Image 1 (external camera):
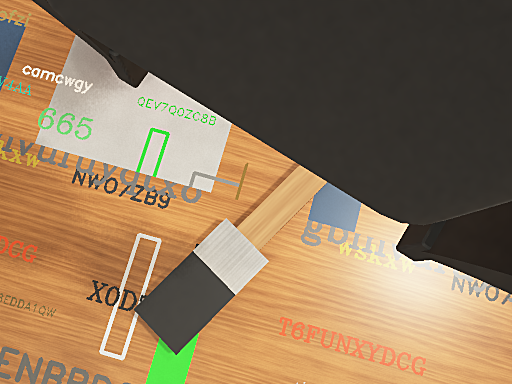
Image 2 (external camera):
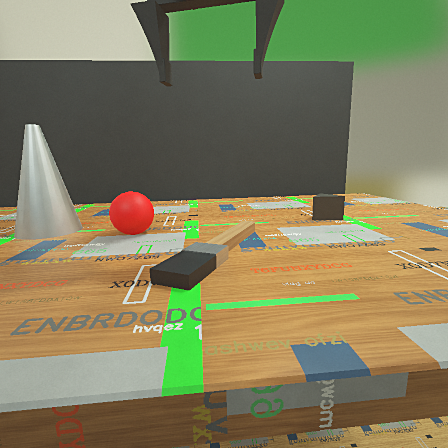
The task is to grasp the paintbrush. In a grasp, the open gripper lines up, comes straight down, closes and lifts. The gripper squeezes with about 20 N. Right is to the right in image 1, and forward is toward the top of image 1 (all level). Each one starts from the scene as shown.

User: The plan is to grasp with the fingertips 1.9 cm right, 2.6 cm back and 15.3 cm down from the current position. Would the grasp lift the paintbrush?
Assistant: No.

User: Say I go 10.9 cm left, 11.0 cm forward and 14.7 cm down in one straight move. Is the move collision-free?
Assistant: No

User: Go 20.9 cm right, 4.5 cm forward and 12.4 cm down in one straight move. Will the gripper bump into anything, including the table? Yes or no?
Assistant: No

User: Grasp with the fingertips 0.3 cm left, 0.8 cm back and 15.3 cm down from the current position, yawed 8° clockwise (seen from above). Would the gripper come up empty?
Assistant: No.

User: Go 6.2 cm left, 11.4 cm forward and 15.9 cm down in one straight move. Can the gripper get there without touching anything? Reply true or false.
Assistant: false

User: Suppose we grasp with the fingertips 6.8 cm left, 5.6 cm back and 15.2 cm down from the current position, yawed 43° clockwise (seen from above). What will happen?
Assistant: It slips out as the fingers close.

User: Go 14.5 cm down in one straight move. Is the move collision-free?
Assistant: Yes

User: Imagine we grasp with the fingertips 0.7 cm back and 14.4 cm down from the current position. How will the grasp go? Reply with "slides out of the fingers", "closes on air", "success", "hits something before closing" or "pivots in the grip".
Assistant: closes on air

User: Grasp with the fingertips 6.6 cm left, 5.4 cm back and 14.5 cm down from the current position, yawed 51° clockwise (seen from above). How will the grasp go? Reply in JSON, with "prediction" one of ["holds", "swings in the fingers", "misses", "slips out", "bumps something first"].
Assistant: {"prediction": "misses"}

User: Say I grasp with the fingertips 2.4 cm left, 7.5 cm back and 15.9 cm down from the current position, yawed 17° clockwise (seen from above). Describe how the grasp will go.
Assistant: A finger hits the paintbrush on the way in.

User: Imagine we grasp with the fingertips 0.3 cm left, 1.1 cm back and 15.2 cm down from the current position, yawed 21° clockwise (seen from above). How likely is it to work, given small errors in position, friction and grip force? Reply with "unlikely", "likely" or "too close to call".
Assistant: likely

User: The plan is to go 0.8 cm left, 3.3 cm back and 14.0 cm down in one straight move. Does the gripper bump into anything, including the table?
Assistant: No.

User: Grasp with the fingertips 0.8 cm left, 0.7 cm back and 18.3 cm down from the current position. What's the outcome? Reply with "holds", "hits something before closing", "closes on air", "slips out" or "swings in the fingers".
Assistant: hits something before closing
